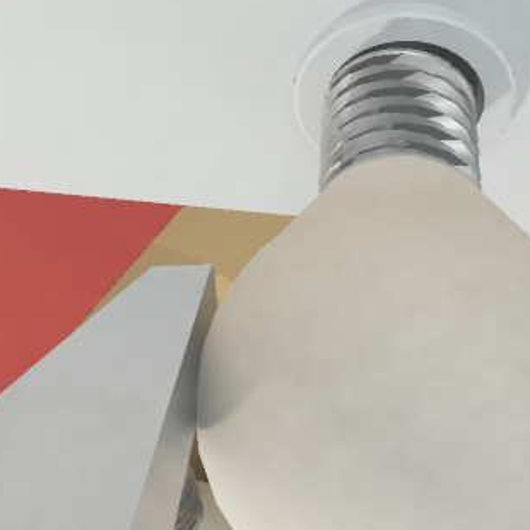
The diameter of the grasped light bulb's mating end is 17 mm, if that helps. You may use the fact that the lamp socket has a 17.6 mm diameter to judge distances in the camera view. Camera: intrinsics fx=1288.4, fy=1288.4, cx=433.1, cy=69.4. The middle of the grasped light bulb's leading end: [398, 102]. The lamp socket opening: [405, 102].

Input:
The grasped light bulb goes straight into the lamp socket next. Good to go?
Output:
Not yet. Move the grasped light bulb 0.7 mm right. Then guide it straight in.
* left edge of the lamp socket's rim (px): [325, 105]
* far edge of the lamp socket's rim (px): [407, 159]
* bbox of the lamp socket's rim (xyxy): [325, 40, 484, 159]
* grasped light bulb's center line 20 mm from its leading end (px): [401, 239]
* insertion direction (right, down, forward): [-0.04, -0.64, 0.76]
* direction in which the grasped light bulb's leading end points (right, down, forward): [-0.03, -0.66, 0.75]
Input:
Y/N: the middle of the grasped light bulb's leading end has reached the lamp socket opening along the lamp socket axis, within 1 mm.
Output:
yes
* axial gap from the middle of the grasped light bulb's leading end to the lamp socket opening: 0.3 mm
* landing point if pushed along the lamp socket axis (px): [398, 100]
